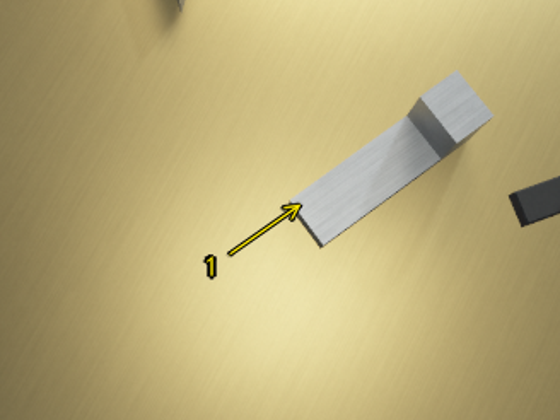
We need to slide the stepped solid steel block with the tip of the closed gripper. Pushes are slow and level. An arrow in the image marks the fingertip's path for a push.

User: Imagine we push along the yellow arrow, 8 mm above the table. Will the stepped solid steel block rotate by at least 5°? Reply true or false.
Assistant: false
